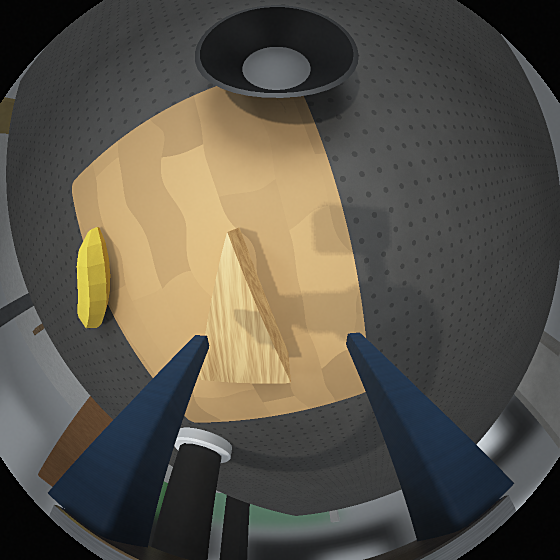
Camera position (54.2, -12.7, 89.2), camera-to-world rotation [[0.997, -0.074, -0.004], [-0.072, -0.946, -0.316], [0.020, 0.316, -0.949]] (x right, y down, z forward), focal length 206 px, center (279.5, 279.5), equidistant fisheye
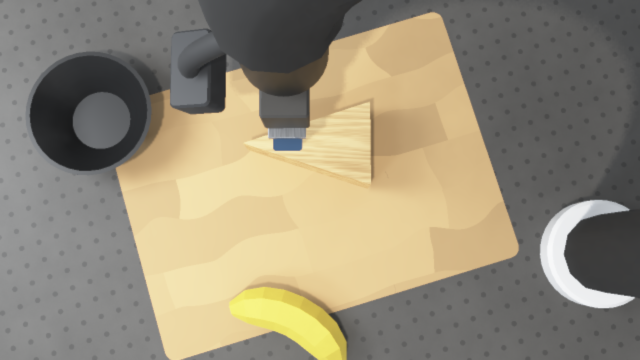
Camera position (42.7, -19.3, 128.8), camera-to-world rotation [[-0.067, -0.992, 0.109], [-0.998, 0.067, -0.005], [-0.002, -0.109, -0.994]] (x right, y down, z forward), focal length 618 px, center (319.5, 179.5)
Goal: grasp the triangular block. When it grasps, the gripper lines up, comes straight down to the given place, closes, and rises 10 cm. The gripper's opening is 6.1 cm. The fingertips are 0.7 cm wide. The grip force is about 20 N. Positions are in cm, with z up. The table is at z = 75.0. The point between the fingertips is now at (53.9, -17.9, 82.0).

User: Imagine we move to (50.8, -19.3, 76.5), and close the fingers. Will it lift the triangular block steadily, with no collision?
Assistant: Yes.

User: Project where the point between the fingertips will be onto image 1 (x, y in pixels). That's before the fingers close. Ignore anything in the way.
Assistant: (235, 315)

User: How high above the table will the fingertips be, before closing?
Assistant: 1.5 cm
